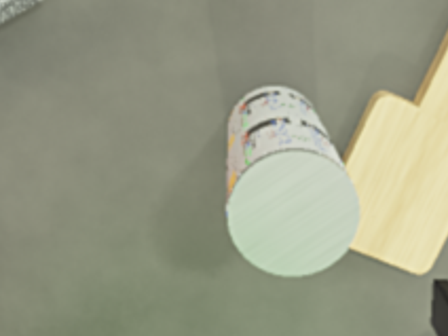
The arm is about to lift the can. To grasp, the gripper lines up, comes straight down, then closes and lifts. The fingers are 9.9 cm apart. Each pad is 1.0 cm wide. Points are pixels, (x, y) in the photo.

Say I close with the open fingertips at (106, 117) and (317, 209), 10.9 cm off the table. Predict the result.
A finger hits the can on the way in.
